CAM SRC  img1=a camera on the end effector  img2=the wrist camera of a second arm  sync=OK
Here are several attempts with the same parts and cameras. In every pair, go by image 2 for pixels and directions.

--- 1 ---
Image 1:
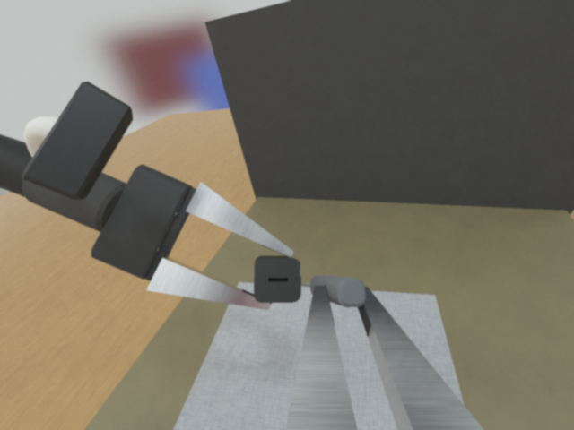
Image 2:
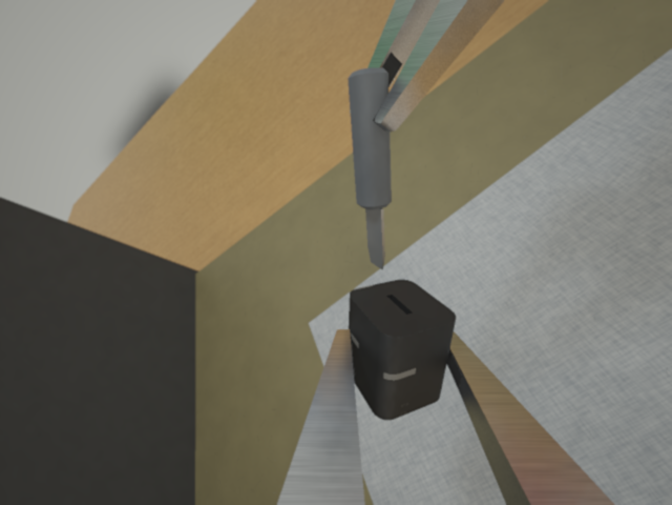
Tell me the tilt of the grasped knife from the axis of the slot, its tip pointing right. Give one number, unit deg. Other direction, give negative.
6

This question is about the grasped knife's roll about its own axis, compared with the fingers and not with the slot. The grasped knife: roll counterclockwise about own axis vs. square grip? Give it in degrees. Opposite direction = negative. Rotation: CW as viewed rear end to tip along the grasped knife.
2

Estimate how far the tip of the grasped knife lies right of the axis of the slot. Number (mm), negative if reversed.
-12

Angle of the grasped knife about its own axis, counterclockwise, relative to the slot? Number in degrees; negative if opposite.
1

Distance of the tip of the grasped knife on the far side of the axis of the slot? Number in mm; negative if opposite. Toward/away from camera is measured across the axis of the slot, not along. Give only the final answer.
22

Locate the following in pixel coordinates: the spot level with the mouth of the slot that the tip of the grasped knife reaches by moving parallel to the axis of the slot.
(375, 278)

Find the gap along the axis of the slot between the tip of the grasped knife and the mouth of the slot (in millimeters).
8 mm

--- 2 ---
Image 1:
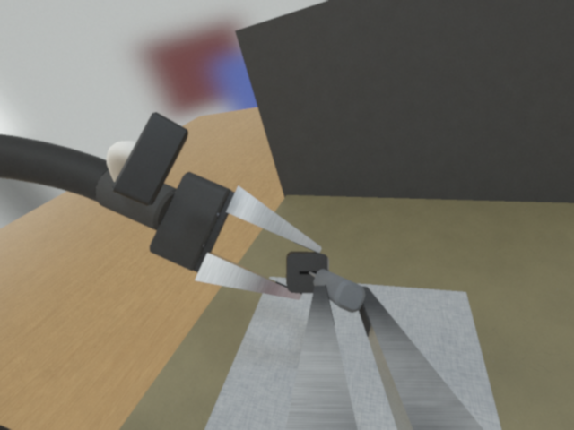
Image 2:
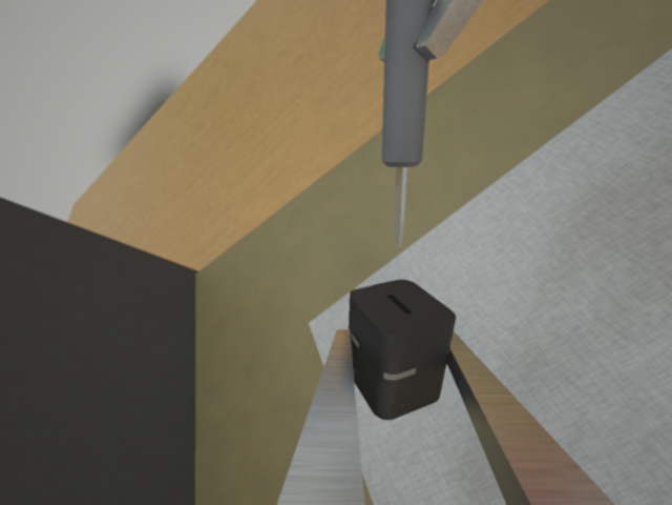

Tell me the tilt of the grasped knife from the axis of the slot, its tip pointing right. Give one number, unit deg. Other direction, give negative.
3

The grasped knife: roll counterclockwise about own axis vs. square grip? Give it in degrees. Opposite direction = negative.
-23

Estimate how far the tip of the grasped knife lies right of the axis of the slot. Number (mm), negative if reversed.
-4

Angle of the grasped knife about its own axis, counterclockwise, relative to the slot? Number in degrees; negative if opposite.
-23

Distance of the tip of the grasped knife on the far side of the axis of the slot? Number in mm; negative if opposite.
1

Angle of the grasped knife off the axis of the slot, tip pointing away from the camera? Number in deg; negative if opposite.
-4

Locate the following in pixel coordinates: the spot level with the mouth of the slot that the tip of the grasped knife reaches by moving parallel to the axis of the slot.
(391, 301)

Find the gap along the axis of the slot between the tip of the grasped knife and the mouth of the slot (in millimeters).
29 mm

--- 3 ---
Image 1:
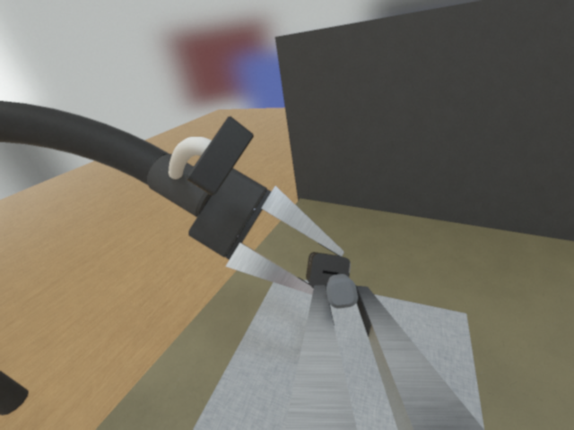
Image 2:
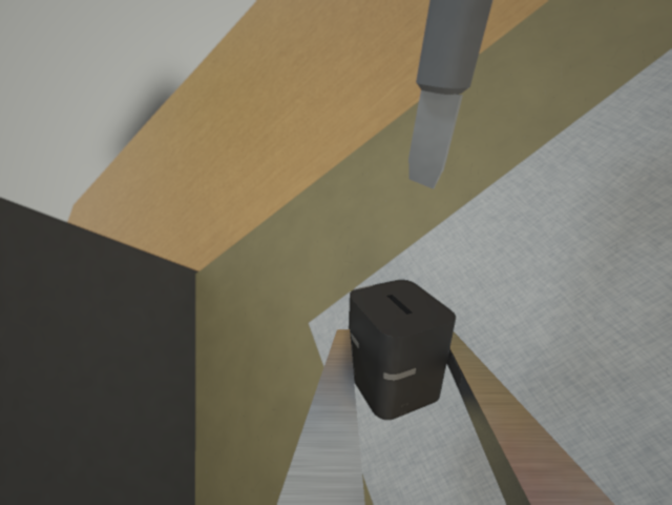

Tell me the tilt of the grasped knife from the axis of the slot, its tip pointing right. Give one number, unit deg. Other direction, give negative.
-5

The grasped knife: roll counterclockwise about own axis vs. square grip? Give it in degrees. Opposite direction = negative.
10

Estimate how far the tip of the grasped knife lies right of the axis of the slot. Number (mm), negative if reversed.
3

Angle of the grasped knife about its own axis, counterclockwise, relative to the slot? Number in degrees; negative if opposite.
17

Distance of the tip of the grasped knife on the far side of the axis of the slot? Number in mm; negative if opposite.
-1

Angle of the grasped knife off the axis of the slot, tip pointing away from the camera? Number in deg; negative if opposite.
11

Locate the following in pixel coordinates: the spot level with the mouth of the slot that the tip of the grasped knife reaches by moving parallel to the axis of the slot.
(405, 306)

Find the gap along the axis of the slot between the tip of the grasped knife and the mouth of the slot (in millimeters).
55 mm

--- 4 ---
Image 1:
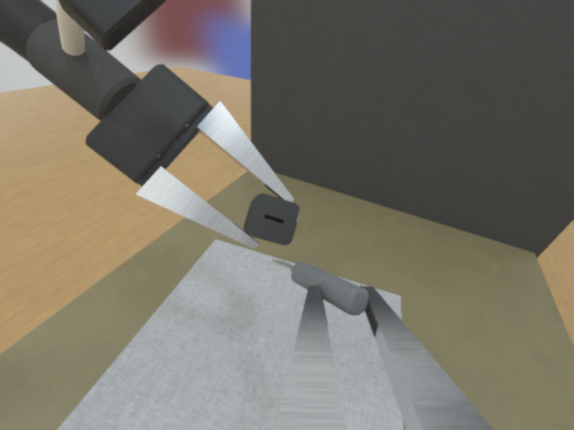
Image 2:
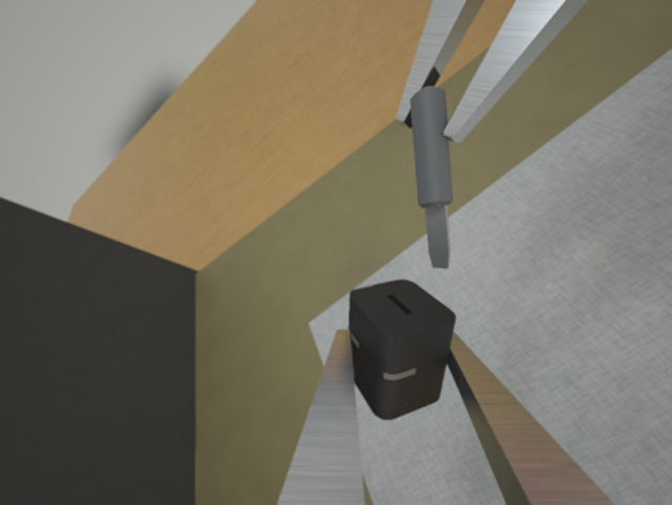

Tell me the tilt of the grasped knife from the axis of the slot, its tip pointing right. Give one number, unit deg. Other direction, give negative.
12

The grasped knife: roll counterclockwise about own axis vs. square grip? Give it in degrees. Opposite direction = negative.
-17

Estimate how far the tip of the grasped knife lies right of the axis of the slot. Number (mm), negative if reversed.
17

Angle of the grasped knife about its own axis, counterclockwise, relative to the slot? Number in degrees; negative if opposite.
1

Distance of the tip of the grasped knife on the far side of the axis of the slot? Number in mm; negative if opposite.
29

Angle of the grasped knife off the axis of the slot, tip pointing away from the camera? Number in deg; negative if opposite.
-17

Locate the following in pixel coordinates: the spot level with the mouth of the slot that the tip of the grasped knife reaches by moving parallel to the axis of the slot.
(438, 280)

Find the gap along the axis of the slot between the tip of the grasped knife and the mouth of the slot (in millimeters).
7 mm

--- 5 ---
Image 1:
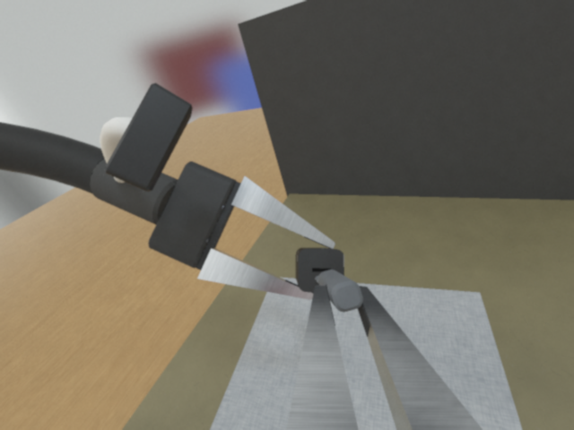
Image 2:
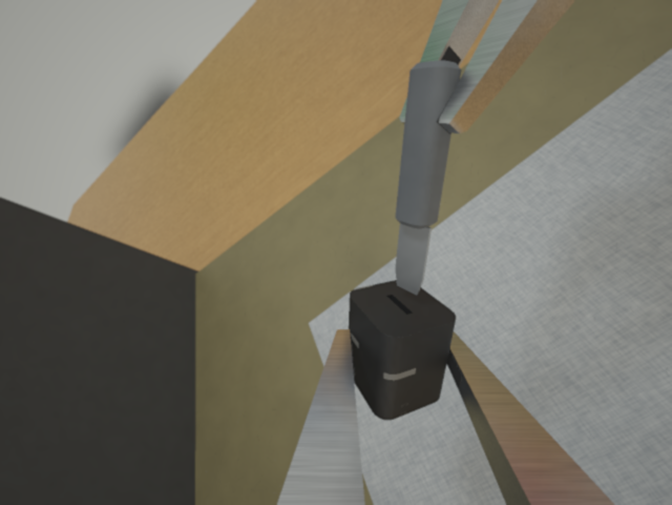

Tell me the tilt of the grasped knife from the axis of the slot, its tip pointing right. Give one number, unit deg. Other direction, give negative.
0

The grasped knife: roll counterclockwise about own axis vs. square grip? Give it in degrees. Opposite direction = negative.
17

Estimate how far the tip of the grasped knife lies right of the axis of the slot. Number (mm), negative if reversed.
3

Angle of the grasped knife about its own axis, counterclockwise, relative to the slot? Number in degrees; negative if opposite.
17

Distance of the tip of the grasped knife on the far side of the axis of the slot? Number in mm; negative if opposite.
2

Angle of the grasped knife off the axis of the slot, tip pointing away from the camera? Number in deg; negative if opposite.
0

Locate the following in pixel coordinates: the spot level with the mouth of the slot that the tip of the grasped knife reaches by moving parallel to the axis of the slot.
(405, 302)

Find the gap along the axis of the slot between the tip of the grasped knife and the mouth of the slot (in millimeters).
7 mm
